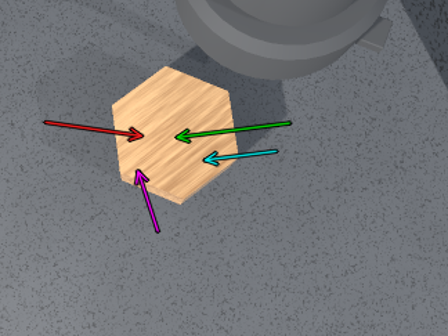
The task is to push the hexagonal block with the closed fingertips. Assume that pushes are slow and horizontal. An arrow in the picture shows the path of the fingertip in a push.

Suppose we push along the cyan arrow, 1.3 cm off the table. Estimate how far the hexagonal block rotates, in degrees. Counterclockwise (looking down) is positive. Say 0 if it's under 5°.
-15
